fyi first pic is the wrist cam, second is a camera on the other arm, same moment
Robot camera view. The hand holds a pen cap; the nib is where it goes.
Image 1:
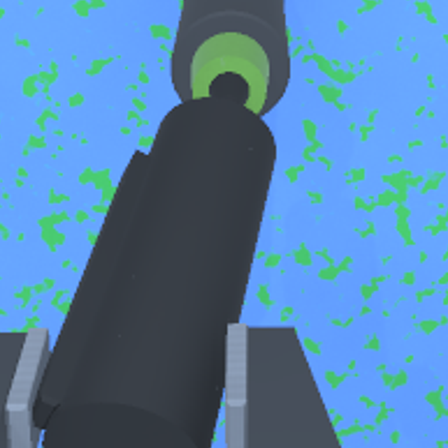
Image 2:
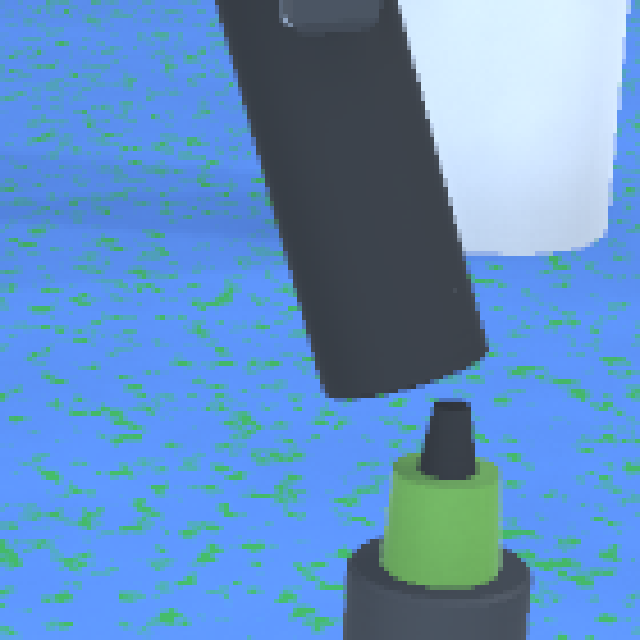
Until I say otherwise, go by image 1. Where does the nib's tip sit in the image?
(228, 107)
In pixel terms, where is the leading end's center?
(216, 145)
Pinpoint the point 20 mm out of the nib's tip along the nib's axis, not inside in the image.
(225, 157)
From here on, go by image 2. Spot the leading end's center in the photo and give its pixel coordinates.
(406, 372)
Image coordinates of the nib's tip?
(452, 405)
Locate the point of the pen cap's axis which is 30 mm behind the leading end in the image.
(332, 98)
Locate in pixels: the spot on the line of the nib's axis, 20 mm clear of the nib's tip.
(466, 222)
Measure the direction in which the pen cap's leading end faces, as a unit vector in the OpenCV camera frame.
[0.26, 0.94, 0.20]
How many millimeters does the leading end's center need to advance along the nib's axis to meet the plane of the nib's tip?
3 mm
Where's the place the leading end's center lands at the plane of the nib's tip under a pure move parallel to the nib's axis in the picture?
(404, 399)
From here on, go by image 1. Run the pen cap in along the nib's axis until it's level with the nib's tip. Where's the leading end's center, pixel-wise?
(217, 137)
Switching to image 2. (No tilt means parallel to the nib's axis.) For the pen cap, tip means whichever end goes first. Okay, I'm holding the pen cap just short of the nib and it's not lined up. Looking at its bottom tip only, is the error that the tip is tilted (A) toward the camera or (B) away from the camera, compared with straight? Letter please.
A
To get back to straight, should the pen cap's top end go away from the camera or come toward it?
Toward
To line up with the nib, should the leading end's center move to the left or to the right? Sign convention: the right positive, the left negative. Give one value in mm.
5
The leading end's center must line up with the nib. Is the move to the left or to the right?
Right
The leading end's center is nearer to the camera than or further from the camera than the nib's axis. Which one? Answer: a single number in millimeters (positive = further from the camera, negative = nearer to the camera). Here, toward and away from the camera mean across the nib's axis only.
1
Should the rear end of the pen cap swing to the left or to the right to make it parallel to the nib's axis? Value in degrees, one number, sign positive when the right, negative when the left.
19
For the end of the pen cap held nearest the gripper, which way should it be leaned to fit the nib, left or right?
right
